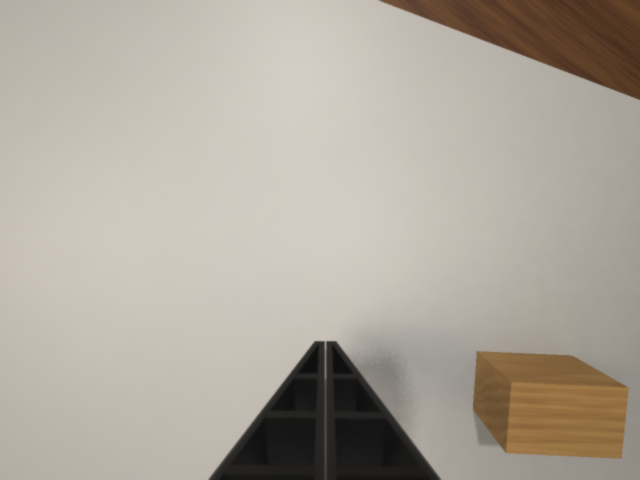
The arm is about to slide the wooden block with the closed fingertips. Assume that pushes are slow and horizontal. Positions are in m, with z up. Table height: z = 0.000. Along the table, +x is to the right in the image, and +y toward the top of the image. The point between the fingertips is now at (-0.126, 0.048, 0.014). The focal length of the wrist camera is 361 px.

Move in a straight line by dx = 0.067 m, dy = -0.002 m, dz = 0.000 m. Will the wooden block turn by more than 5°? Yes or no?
Yes
